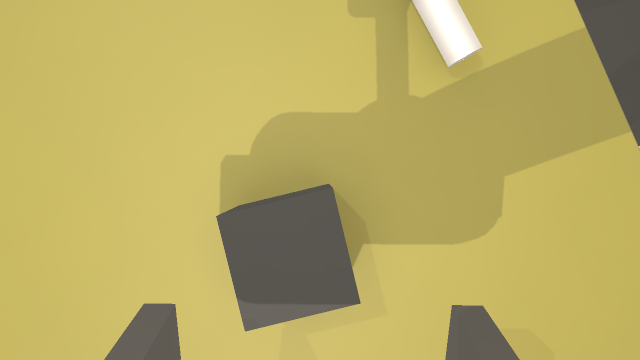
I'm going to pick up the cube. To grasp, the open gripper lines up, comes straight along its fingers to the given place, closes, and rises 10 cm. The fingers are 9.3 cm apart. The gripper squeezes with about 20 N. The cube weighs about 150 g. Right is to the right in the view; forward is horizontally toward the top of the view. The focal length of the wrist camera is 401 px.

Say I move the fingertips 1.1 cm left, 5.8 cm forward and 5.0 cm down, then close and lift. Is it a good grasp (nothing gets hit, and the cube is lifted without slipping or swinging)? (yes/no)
no
